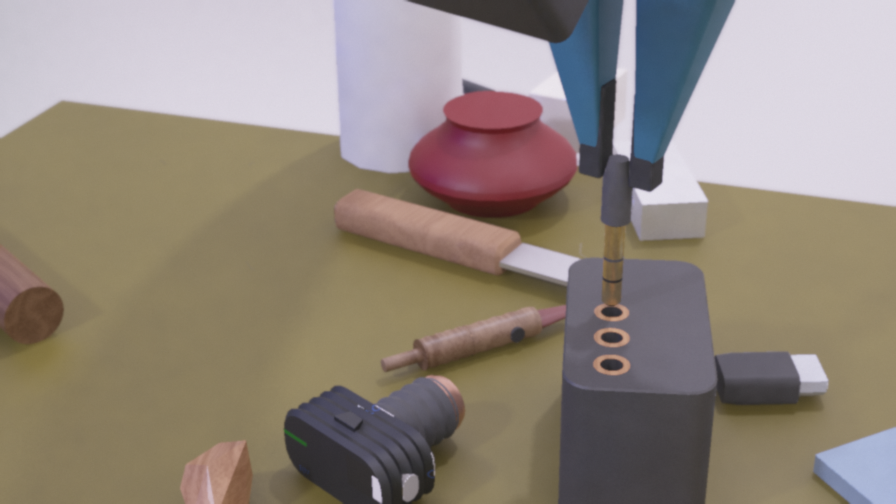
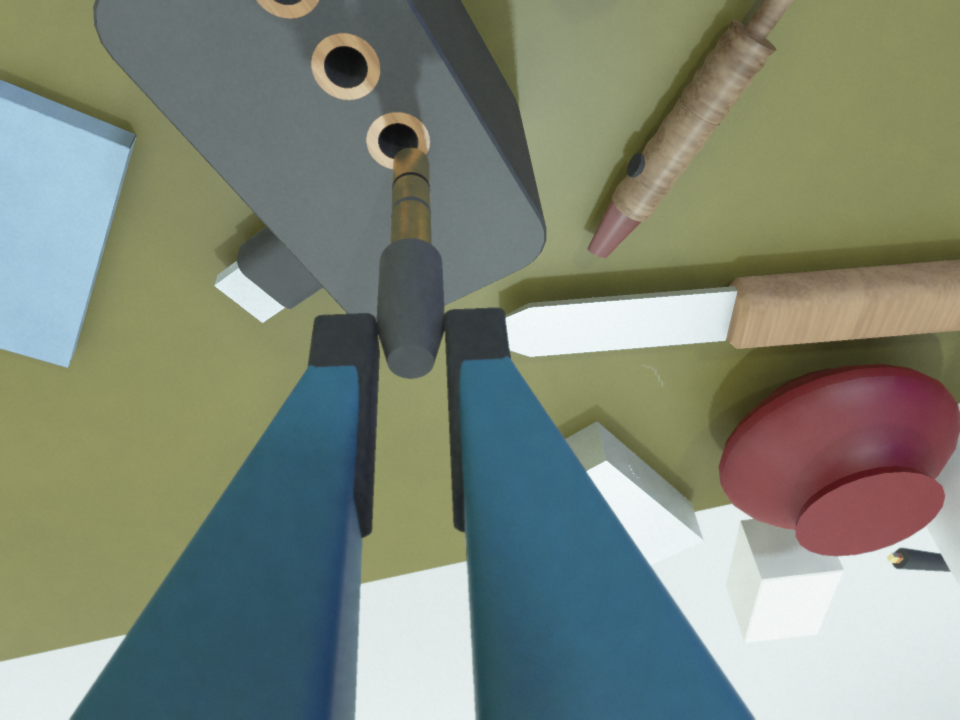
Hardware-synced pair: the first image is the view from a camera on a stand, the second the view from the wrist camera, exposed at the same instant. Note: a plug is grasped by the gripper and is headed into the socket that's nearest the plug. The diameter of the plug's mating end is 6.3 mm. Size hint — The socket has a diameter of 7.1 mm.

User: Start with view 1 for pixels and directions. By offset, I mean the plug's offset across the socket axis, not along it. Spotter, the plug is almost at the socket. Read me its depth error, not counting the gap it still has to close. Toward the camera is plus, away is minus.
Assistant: -3.7 mm
